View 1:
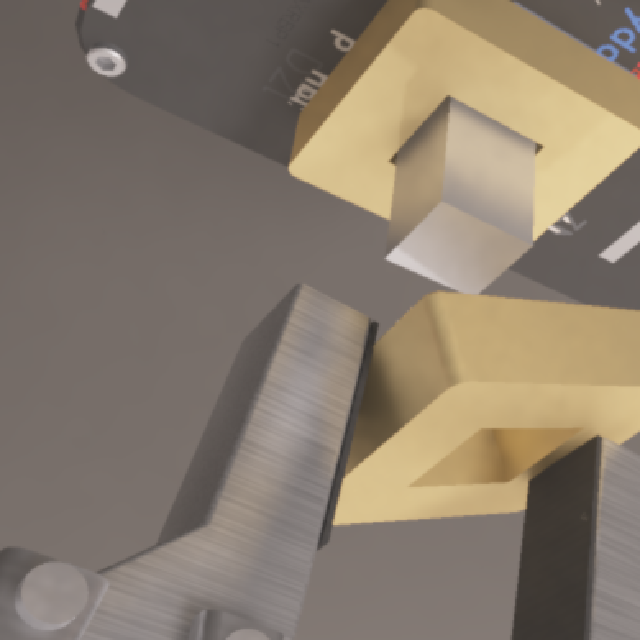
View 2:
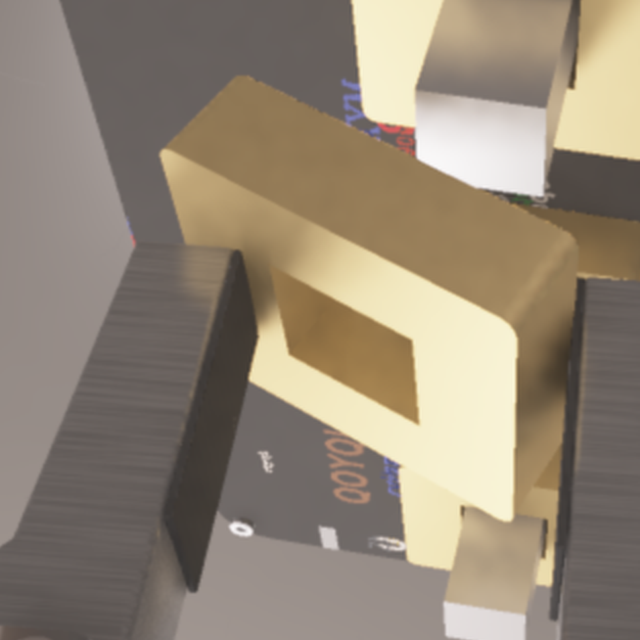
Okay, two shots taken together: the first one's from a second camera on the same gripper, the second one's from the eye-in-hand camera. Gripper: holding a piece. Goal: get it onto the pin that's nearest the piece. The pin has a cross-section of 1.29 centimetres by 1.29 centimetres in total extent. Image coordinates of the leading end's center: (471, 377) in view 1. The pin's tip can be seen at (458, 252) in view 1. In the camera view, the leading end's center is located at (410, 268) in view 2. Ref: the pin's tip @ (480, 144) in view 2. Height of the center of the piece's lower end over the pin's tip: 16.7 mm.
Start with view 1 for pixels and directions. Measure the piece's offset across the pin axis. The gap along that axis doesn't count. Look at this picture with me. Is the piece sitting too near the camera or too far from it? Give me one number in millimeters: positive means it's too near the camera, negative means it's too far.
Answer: -2 mm
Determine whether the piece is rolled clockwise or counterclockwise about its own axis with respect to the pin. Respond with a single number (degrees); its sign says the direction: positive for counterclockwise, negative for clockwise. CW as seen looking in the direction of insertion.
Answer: -0.7
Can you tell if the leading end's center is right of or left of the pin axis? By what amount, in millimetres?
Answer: Right, 2 mm
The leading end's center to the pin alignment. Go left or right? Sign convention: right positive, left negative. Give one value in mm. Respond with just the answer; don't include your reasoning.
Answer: -2
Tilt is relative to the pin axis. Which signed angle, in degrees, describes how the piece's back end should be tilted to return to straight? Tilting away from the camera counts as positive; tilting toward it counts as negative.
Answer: -9.3°
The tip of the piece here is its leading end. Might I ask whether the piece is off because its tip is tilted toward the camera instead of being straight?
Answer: Yes
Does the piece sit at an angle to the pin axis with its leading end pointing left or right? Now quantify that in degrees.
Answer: Left, 18.7°
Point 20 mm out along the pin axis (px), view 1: (448, 390)
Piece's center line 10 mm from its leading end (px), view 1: (495, 457)
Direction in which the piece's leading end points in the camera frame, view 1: [-0.31, -0.86, 0.40]
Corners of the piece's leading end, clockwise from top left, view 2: (233, 67), (581, 235), (565, 443), (280, 293)
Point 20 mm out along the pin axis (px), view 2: (436, 305)
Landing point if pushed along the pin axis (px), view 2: (448, 136)
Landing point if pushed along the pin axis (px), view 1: (477, 264)
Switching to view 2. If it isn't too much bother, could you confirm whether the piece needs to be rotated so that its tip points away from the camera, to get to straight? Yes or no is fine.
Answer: Yes
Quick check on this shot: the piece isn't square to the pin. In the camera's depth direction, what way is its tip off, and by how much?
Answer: Toward the camera, 6.1°
